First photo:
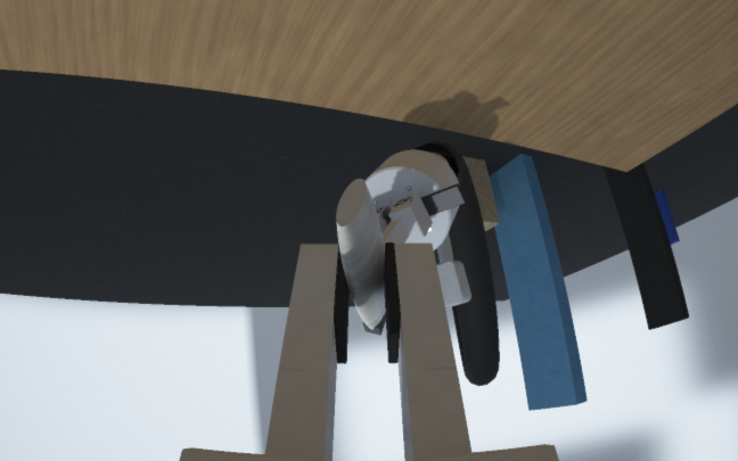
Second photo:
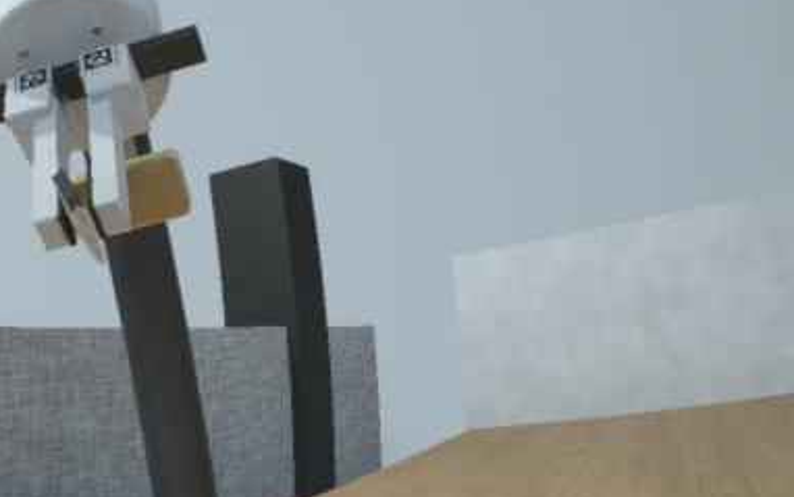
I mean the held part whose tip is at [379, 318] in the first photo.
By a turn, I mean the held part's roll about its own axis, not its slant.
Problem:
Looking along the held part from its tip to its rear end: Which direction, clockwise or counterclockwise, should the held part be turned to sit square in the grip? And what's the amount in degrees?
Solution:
clockwise, 19.0 degrees

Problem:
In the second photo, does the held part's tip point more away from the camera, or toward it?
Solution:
toward

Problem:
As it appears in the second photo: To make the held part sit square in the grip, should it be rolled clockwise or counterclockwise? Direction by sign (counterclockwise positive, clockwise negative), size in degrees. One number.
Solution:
-19.0

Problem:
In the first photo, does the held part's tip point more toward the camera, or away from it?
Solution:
away
